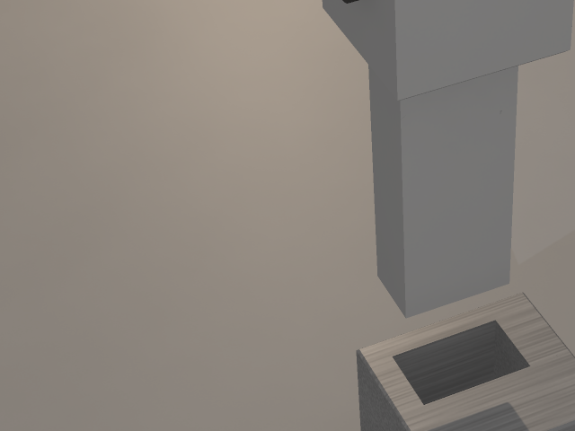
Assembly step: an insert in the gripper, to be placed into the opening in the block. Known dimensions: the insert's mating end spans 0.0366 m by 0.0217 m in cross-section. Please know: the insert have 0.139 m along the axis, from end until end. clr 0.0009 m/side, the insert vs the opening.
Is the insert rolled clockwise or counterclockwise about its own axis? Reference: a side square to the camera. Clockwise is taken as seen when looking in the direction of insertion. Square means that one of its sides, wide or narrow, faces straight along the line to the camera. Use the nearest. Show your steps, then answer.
Across its tip, its midline runs from (394, 298) to (490, 266)
Square to the camera, that would run from (390, 282) to (496, 282)
So it's rolled about 26° counterclockwise
Answer: counterclockwise

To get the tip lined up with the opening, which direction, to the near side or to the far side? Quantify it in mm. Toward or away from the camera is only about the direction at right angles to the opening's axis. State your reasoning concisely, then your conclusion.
Tip at (443, 282), opening at (460, 361)
Gap along the axis ≈ 23.3 mm
Pushed straight in, it lands at (443, 333)
Its miss has a component of 27.9 px to the far side
Scale that way ≈ 2.18 px/mm
Offset = 27.9 / 2.18 = 12.8 mm
Answer: near side, 12.8 mm

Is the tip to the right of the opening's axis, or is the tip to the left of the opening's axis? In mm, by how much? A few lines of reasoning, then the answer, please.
Tip at (443, 282), opening at (460, 361)
Gap along the axis ≈ 23.3 mm
Pushed straight in, it lands at (443, 333)
Its miss has a component of 17.9 px left
Scale that way ≈ 3.04 px/mm
Offset = 17.9 / 3.04 = 5.9 mm
Answer: left, 5.9 mm

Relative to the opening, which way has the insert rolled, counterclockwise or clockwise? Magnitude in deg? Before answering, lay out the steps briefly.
Across its tip, its midline runs from (394, 298) to (490, 266)
Matched to the opening, that would run from (395, 298) to (489, 266)
So it's rolled about 1° clockwise
Answer: clockwise, 1 degree

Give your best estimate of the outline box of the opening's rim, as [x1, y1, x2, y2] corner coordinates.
[392, 319, 530, 405]

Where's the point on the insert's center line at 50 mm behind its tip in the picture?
(442, 161)

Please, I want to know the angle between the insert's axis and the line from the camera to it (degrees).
47 degrees

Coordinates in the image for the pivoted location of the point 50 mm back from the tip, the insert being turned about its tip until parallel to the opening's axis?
(443, 161)
